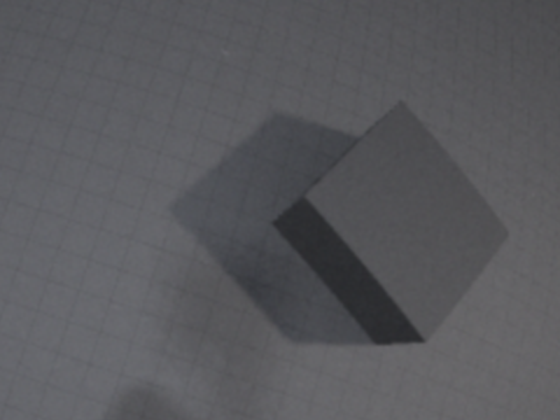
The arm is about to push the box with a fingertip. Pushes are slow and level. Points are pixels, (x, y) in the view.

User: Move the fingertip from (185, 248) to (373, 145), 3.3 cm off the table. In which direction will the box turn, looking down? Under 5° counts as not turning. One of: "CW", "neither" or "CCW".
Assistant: CW
